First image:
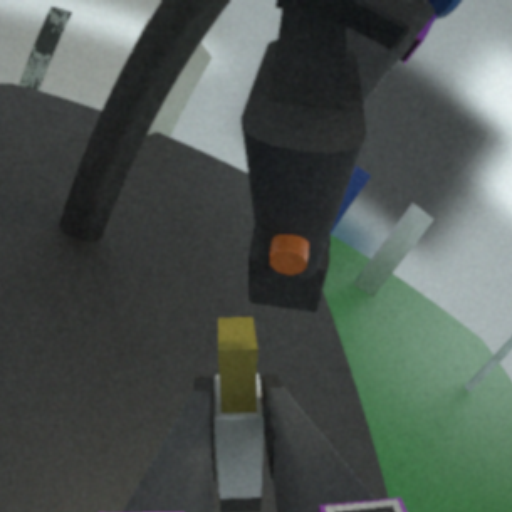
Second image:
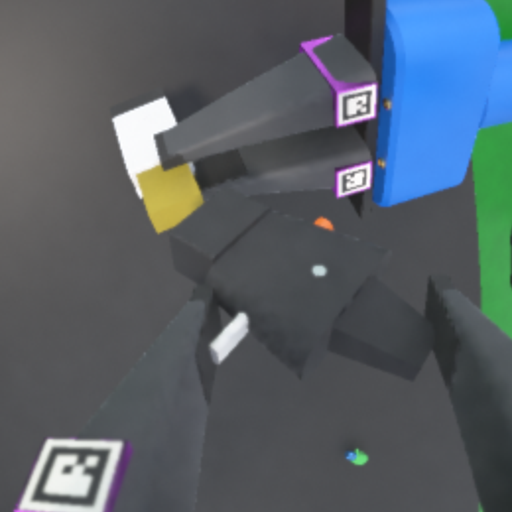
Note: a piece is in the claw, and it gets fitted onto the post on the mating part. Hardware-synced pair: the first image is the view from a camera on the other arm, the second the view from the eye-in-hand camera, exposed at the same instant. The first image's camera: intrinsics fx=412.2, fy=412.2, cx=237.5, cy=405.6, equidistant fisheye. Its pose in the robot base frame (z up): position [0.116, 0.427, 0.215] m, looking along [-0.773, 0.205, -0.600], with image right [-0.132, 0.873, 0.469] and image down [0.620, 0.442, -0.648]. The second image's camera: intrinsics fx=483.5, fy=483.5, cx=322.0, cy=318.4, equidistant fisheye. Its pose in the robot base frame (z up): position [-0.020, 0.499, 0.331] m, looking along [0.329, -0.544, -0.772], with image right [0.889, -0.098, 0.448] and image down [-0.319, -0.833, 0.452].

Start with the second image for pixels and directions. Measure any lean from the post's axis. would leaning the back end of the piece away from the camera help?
no

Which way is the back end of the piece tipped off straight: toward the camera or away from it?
The back end is tipped away from the camera.

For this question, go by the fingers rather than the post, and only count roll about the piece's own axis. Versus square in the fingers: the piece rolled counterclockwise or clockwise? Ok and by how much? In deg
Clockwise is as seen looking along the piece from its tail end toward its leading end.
Clockwise, 12°

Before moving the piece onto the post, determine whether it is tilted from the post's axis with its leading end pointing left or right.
Left

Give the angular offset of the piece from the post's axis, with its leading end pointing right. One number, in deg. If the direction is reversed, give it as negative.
-31

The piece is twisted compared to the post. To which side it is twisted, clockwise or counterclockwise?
Clockwise

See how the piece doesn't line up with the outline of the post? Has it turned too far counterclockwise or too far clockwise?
clockwise

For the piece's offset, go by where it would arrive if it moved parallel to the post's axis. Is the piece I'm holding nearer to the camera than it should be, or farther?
It's nearer than it should be.

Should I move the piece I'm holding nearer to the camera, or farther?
I should move it farther.
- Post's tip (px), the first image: [236, 332]
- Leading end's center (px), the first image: [288, 267]
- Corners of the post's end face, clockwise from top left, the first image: [218, 318], [252, 317], [257, 348], [217, 350]
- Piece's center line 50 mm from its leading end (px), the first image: [305, 111]
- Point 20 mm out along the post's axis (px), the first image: [235, 272]
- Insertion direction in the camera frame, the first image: [0.02, 0.78, 0.62]
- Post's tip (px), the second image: [178, 213]
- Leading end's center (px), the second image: [200, 227]
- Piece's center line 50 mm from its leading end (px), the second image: [328, 299]
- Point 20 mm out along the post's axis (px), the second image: [193, 251]
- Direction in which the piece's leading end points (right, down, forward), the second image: [-0.84, -0.49, 0.23]
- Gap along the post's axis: 23.2 mm
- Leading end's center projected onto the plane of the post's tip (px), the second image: [181, 182]
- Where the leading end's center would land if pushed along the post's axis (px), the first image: [284, 339]
